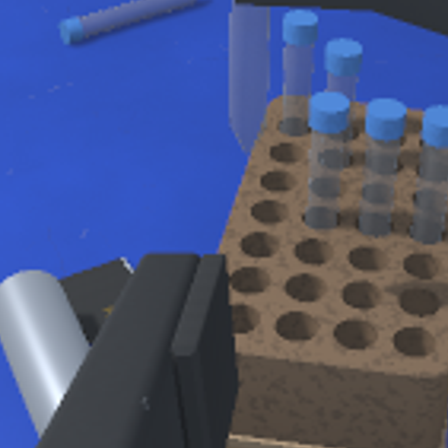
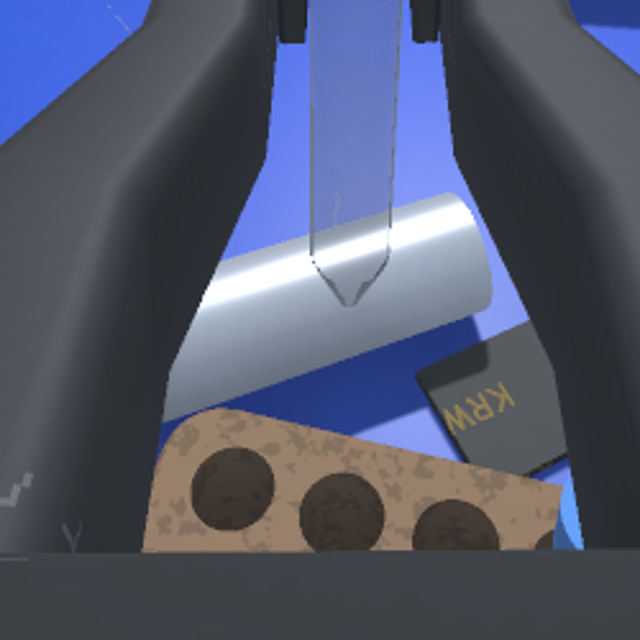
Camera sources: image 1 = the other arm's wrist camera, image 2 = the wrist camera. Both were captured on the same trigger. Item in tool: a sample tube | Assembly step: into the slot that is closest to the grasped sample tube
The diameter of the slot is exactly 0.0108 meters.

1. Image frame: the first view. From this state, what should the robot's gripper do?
It's lined up and straight, so guide it straight in.
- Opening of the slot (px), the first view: (249, 280)
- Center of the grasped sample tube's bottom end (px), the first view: (248, 151)
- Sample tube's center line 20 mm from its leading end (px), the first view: (249, 77)
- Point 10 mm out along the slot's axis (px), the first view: (250, 250)
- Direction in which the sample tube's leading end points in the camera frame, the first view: [-0.10, 0.73, 0.67]
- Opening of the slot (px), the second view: (342, 515)
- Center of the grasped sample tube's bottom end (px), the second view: (348, 299)
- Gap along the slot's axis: 39.5 mm
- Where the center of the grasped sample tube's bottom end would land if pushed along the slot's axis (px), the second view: (345, 508)
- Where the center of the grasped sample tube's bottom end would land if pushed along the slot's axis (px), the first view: (246, 279)
